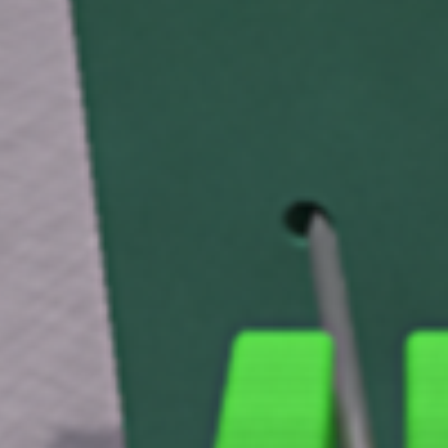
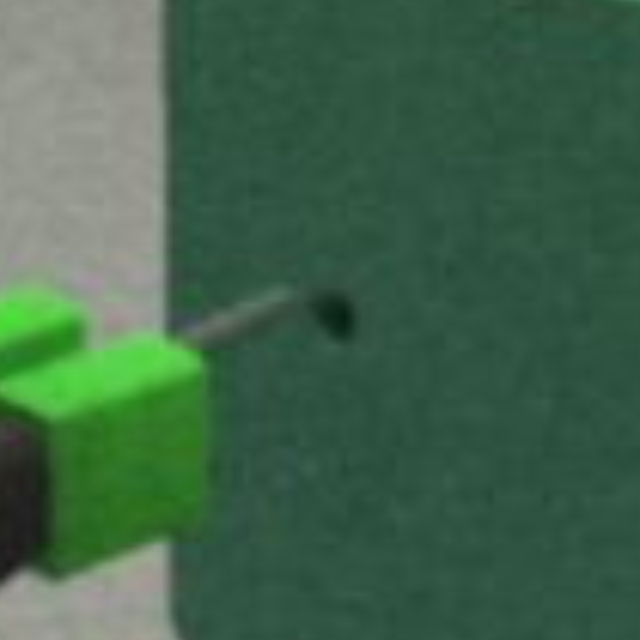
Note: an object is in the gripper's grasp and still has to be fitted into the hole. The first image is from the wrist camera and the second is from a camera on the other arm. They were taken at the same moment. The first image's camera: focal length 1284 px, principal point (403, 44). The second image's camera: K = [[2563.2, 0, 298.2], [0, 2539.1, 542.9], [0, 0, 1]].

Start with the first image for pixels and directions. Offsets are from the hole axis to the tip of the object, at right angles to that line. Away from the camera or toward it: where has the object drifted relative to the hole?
Toward it
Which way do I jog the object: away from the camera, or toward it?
away
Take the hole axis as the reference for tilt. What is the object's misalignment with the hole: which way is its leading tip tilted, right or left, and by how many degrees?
Left, 9 degrees
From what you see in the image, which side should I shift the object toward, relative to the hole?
The left
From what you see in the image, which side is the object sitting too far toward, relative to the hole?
The right
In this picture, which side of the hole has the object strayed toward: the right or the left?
It has strayed toward the right.
